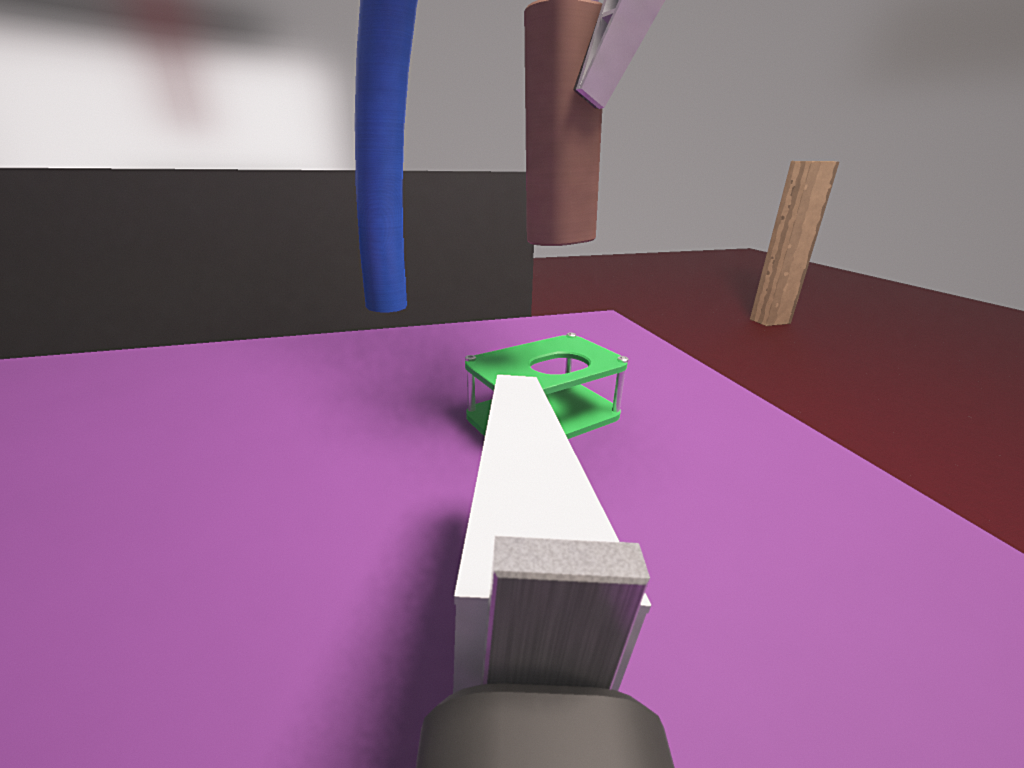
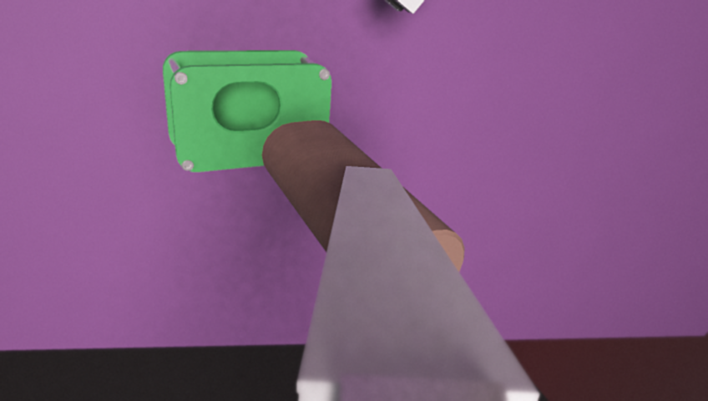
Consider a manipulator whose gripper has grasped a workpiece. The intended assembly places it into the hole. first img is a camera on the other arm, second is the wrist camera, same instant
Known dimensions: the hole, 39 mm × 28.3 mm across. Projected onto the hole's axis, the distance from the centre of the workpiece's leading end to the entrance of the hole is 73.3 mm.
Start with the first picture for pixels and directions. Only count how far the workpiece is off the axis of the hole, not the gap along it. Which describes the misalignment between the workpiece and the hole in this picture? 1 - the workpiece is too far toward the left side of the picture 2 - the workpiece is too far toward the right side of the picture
1
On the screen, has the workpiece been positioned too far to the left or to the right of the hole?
It has been positioned too far to the left.
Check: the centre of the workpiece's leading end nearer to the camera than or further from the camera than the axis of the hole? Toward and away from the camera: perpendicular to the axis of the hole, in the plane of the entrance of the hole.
nearer
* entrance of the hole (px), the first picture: (559, 362)
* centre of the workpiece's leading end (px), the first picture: (561, 240)
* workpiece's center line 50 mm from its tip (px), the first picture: (563, 134)
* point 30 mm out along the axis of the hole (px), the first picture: (563, 315)
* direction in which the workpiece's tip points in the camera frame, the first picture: [0.03, 0.90, 0.43]
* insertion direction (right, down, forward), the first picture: [-0.01, 0.90, 0.44]
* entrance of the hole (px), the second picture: (247, 107)
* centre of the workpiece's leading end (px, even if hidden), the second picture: (302, 149)
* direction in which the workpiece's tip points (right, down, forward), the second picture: [-0.44, -0.47, 0.77]
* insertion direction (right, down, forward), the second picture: [-0.41, -0.45, 0.80]
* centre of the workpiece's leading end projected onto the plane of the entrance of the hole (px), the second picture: (260, 102)
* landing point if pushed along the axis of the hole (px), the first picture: (553, 366)
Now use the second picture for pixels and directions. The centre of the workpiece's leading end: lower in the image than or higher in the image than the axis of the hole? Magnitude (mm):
higher, 2 mm
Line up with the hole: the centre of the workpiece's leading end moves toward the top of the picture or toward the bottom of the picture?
down
